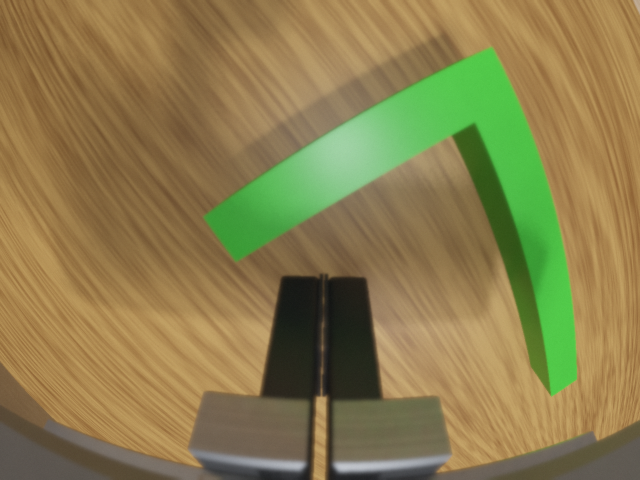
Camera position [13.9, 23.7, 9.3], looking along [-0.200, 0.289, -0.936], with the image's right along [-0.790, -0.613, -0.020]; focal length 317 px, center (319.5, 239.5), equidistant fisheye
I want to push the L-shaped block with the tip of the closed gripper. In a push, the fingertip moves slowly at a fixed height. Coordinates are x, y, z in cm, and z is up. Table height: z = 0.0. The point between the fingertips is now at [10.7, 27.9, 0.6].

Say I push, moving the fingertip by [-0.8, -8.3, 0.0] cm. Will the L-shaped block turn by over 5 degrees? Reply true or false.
true
